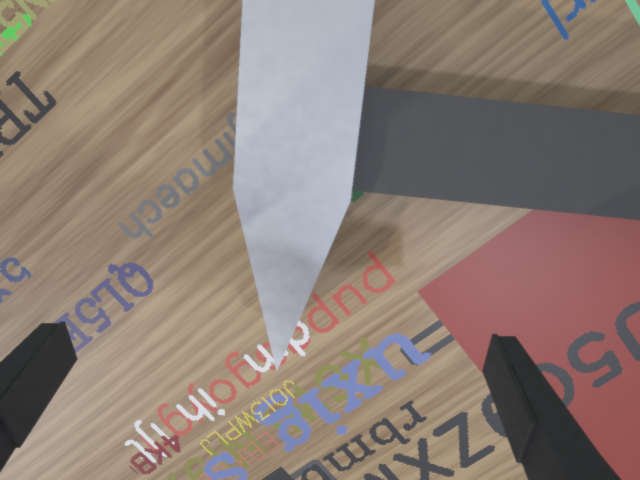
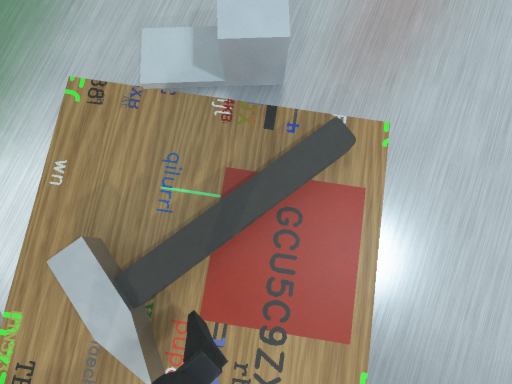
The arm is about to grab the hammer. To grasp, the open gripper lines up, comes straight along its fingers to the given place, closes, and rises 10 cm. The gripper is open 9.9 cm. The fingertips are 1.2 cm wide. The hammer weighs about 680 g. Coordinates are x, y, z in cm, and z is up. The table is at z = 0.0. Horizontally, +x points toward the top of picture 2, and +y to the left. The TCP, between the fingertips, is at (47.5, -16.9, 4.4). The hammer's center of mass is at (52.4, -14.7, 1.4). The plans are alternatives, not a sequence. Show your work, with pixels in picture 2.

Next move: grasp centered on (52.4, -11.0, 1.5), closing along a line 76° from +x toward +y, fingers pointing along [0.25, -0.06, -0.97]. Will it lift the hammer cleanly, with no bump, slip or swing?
Open fingertips: (10, 273) and (136, 307)
Their height above the table: 1.5 cm
Way in: a finger hits the hammer at (124, 325).
Answer: No.

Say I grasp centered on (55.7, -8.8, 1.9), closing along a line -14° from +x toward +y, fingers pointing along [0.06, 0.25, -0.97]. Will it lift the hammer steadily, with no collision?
Open fingertips: (19, 311) and (66, 180)
Their height above the table: 1.9 cm
Way in: clear.
Between the pads: nothing. They close 0.4 cm to the side of it.
Answer: No
